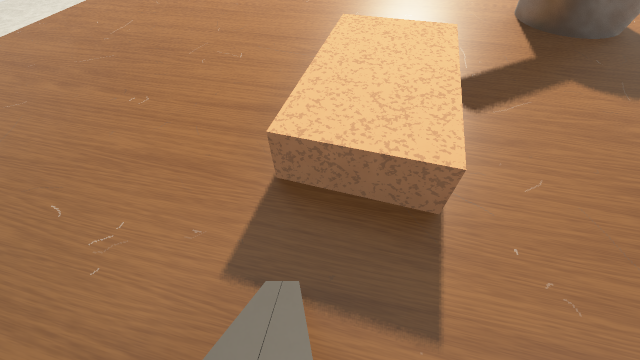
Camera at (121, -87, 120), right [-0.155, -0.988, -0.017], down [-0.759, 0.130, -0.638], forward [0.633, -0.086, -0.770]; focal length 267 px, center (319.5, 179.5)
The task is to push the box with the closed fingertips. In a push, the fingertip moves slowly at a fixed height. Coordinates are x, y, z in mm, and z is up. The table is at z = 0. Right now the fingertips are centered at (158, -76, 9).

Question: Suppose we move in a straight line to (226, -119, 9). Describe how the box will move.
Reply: It slides along with almost no turn.

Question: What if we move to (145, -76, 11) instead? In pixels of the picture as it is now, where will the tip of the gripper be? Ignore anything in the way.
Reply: (285, 323)

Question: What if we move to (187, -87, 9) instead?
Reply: (300, 224)

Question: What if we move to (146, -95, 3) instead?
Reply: (334, 317)
